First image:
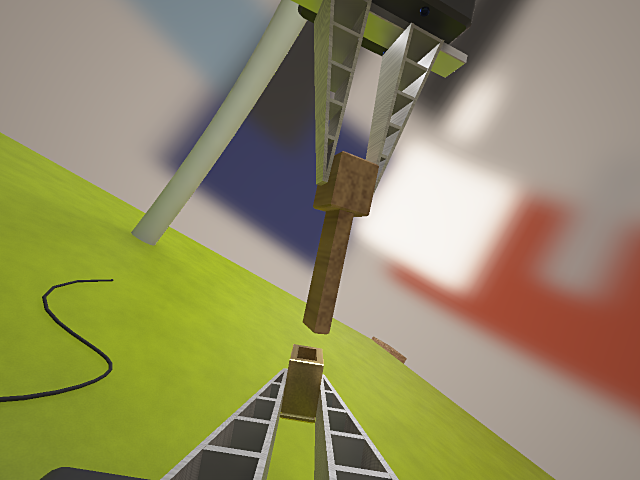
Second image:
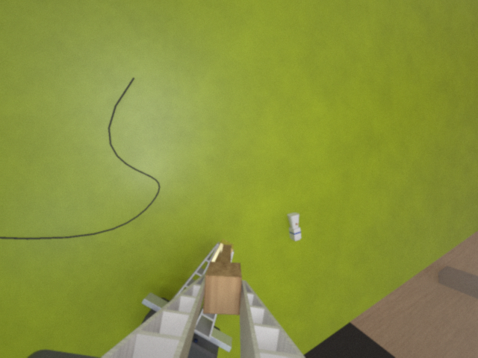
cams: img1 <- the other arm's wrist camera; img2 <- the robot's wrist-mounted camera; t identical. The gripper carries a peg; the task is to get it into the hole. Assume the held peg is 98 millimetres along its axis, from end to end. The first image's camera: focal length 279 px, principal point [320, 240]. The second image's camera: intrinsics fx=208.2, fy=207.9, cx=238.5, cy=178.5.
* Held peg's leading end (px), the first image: [315, 329]
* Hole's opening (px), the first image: [307, 353]
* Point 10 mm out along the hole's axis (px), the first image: [310, 334]
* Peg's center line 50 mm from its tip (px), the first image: [333, 242]
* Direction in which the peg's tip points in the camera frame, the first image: [-0.21, 0.98, -0.05]
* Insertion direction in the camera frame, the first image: [-0.16, 0.98, -0.07]
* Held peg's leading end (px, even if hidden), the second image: [226, 252]
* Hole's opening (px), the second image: [222, 255]
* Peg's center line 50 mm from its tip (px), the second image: [225, 268]
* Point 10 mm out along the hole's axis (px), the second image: [221, 258]
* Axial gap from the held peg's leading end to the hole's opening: 10.8 mm
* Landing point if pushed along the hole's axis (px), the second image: [227, 249]
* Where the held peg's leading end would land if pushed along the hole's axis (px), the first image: [311, 348]
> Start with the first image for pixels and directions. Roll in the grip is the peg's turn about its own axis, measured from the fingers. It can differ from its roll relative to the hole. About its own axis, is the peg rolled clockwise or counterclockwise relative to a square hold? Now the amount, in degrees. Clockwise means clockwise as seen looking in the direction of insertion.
Counterclockwise, 6 degrees
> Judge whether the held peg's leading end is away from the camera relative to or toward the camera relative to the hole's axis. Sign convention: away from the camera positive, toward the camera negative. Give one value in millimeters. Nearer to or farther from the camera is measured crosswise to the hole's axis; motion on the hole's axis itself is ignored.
+9.0
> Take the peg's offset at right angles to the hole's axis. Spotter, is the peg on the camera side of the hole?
No
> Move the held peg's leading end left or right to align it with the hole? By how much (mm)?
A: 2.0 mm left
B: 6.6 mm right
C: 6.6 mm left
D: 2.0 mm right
A
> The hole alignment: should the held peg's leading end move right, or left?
Left
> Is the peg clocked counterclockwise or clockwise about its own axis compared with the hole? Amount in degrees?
Counterclockwise, 24 degrees
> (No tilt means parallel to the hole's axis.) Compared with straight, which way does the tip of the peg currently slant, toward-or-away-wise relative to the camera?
Away from the camera
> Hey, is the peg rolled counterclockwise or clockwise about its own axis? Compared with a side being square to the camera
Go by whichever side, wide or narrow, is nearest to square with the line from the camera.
Counterclockwise
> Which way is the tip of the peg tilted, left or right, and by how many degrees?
Left, 3 degrees
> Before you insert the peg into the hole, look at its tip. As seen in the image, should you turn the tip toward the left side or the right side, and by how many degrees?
The right side, 3 degrees
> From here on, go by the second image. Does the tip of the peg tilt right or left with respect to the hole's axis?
Left
